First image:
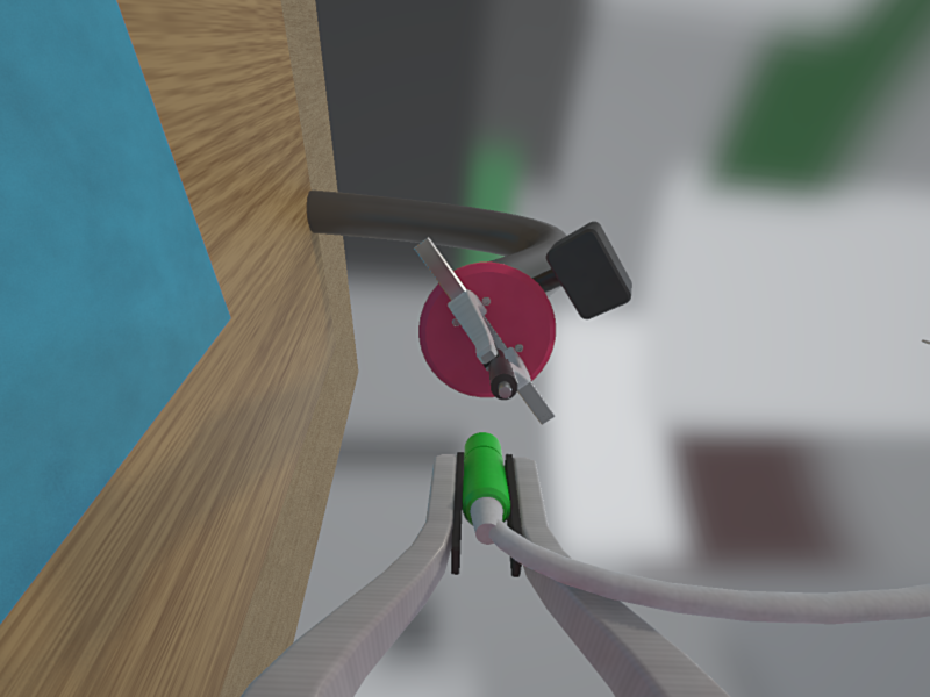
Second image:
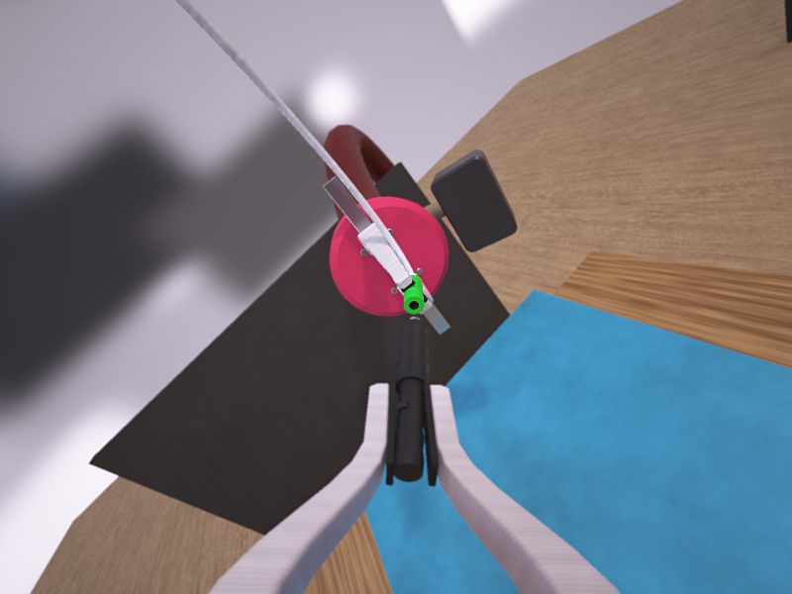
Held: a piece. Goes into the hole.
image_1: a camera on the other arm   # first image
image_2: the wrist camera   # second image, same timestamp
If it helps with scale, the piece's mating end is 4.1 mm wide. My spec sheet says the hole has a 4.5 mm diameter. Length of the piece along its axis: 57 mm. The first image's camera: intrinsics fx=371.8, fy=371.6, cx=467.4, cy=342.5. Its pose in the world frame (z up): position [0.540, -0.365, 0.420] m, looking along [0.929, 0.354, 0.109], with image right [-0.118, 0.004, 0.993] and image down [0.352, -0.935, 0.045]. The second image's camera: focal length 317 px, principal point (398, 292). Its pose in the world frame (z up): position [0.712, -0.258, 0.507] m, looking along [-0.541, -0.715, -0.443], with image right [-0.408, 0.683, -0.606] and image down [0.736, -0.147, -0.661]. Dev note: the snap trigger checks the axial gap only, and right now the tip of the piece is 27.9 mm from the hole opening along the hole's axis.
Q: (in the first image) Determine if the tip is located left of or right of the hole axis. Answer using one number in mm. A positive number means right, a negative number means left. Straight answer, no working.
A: 8.8
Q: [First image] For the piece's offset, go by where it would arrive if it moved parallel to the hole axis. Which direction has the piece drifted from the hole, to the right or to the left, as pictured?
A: It has drifted to the right.
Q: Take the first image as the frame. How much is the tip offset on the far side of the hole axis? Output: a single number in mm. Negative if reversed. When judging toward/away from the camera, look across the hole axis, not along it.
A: -3.6
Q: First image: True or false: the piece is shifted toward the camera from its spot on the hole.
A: True
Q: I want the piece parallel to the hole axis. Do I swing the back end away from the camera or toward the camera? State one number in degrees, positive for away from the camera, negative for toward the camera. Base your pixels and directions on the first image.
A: -2
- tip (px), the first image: (505, 392)
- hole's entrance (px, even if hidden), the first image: (482, 448)
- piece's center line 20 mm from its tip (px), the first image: (501, 375)
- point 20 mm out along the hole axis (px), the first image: (480, 416)
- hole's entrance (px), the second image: (413, 305)
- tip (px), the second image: (414, 321)
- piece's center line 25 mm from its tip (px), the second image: (412, 367)
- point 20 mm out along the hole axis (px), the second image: (414, 330)
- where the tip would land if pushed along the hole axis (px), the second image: (413, 286)
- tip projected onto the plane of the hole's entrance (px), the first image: (515, 430)
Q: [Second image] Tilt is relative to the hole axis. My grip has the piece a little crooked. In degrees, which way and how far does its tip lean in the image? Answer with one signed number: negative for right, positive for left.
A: -2°
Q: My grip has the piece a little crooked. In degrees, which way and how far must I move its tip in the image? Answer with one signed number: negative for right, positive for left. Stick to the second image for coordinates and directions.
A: 2°
